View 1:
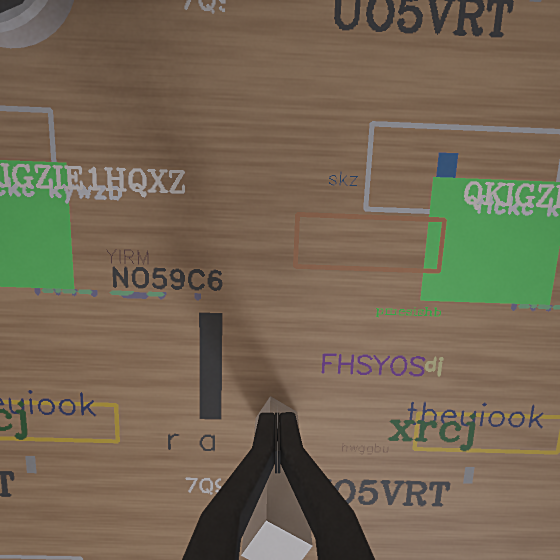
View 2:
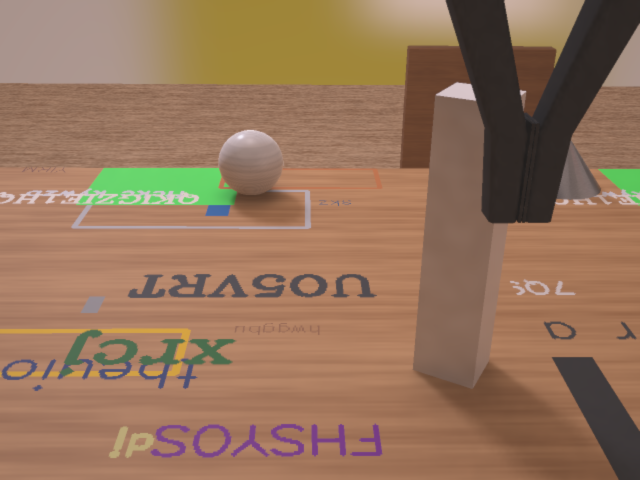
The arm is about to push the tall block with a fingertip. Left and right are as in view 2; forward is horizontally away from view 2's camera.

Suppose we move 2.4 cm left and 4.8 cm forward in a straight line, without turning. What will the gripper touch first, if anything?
The tall block
